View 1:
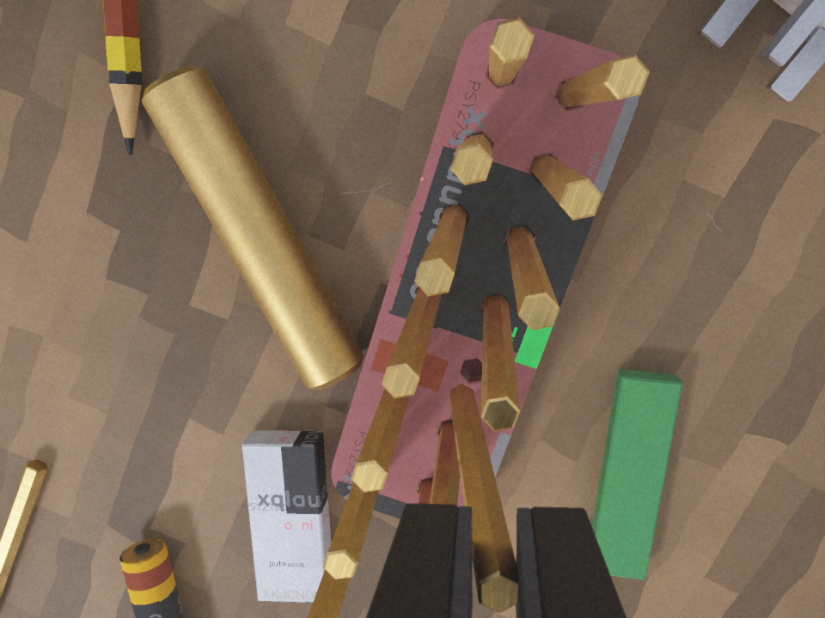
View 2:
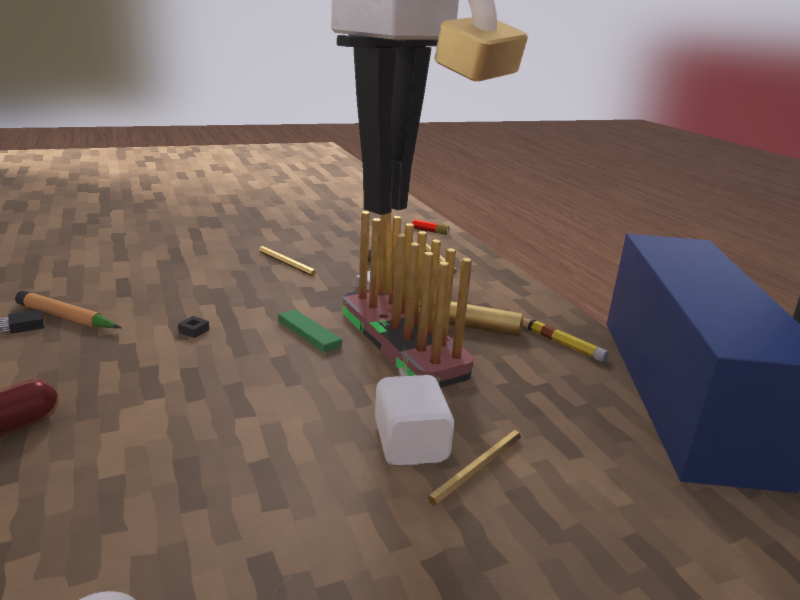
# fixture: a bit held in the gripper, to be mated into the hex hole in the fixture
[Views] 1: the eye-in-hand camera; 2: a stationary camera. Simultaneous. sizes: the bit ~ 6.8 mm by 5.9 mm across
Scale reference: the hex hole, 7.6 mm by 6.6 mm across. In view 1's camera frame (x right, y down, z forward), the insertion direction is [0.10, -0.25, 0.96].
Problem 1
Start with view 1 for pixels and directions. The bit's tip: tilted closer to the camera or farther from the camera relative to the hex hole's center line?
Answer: farther
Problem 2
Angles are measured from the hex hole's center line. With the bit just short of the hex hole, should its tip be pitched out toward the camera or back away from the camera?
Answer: Out toward the camera
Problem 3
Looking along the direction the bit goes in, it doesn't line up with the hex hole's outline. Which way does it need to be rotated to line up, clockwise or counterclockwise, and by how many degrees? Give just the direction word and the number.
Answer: clockwise 19
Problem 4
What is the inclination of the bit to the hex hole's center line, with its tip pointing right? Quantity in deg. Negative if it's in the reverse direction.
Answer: -6
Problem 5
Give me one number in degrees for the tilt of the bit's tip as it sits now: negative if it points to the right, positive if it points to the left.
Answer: +6°
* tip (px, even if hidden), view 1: (461, 395)
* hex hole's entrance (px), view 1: (473, 371)
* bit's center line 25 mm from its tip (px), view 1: (469, 434)
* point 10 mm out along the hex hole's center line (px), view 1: (472, 383)
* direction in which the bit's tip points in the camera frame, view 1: [0.00, -0.22, 0.97]
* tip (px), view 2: (387, 293)
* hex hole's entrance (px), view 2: (383, 315)
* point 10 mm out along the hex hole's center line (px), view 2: (384, 304)
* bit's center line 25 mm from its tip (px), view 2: (387, 264)
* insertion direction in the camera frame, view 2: [-0.06, 0.91, 0.42]
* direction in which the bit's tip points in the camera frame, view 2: [-0.01, 0.86, 0.50]
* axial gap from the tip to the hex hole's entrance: 19.0 mm
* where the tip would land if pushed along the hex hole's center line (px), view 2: (386, 315)
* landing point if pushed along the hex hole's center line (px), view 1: (463, 370)
